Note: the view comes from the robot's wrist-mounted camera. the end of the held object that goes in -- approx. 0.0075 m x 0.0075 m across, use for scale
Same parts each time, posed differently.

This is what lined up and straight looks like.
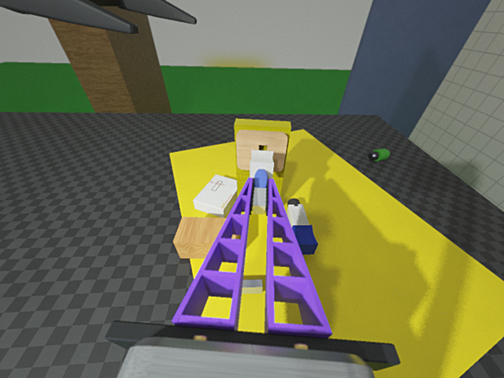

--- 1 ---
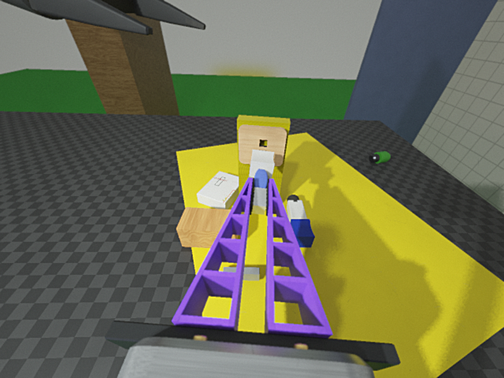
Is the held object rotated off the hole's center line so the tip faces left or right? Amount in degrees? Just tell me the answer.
left, 2°

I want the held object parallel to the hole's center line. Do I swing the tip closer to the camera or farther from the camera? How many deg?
farther, 2°
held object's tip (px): [262, 153]
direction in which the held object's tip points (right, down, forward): [0.06, -0.66, 0.75]
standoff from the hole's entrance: 23.7 mm

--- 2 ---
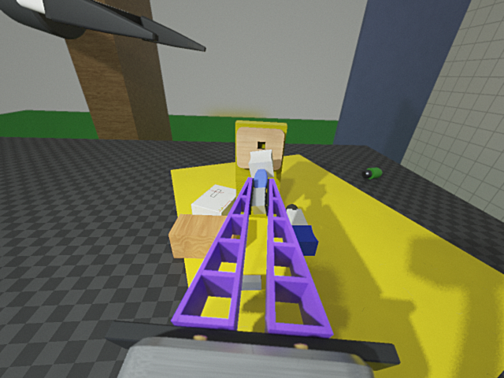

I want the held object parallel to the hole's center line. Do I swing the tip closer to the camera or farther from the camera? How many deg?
farther, 12°
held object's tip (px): [262, 153]
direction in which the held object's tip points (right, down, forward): [0.06, -0.66, 0.75]

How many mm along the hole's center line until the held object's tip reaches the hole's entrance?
Unclear from this far: about 18 to 41 mm. A closer look would help.

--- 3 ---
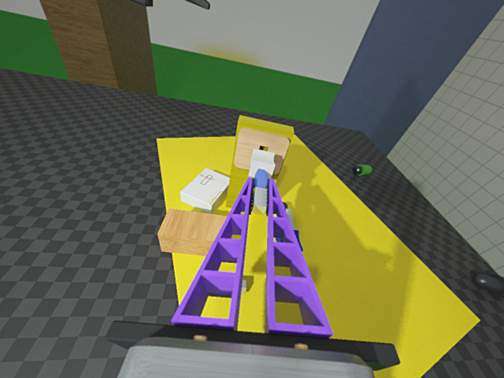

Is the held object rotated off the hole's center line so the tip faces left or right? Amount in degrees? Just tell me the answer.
0°

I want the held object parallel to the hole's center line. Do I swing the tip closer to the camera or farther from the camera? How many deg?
0°
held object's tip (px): [262, 153]
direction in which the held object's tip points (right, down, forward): [0.06, -0.66, 0.75]
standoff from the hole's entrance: 7.1 mm

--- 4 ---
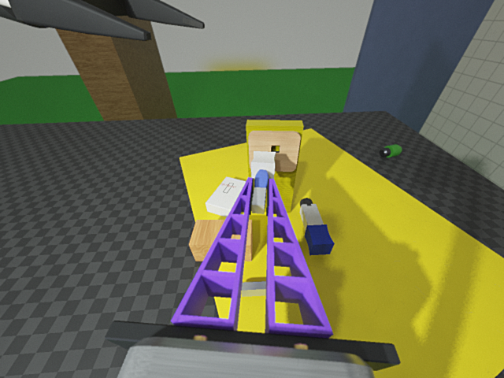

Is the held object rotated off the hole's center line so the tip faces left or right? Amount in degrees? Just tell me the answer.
right, 2°

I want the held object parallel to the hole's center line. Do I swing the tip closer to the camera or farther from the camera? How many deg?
closer, 1°
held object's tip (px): [264, 154]
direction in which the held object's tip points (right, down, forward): [0.10, -0.64, 0.76]
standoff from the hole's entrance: 8.7 mm

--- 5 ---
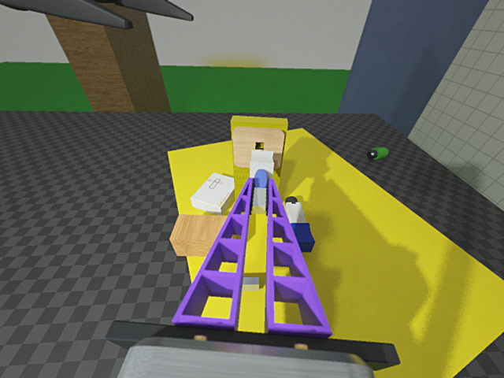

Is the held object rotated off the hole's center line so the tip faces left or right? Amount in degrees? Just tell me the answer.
0°

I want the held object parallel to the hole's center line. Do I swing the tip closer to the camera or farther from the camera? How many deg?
0°
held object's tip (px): [262, 153]
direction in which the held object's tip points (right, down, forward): [0.06, -0.66, 0.75]
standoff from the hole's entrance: 10.1 mm

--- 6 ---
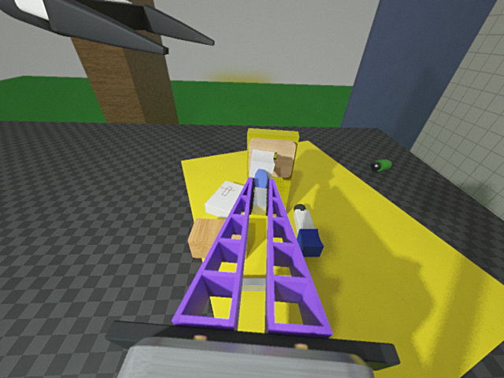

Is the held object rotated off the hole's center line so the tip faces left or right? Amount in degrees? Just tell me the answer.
left, 1°

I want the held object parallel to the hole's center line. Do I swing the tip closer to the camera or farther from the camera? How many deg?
farther, 3°
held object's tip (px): [262, 153]
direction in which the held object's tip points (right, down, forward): [0.06, -0.66, 0.75]
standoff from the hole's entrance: 21.5 mm

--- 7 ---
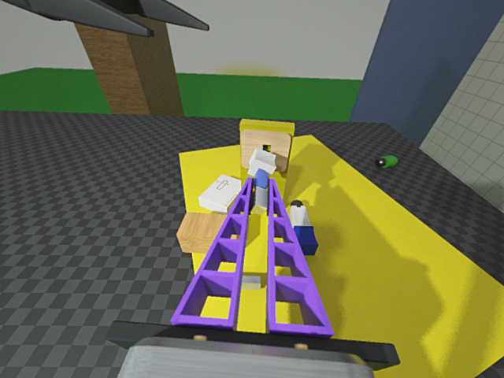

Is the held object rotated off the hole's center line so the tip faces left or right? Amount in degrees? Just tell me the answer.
left, 3°

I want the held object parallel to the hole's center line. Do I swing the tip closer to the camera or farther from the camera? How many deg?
farther, 2°
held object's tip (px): [262, 153]
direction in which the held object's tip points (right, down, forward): [0.06, -0.66, 0.75]
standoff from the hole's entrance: 15.4 mm
